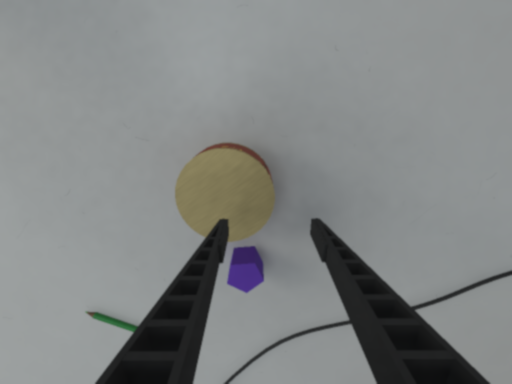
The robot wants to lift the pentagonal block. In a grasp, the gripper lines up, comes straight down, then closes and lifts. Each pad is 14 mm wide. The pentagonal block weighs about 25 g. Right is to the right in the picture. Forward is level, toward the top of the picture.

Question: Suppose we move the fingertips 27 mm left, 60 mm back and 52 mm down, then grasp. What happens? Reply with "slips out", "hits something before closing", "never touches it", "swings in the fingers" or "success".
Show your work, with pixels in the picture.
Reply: Open fingertips: [210, 254] and [269, 253]
Their height above the table: 10 mm
Way in: clear.
The fingers overlap it by 20 mm from their tips.
Width at the pads: 28 mm
Once gripped, the pads press on it about 20° from head-on.
Weight: about 25 g
Center of mass: [245, 267], 13 mm horizontally from the middle of where it's gripped
The pads can hold that.
Answer: success
